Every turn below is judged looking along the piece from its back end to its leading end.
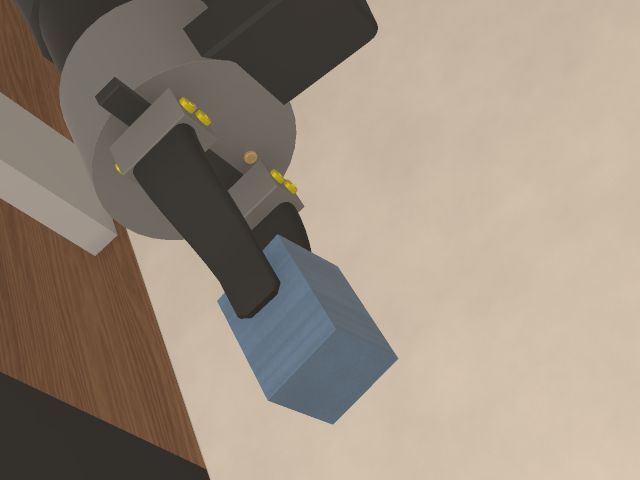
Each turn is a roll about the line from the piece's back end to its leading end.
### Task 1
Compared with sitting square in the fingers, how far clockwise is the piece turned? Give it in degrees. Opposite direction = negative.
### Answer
6

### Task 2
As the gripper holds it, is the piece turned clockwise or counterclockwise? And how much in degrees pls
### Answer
6° clockwise
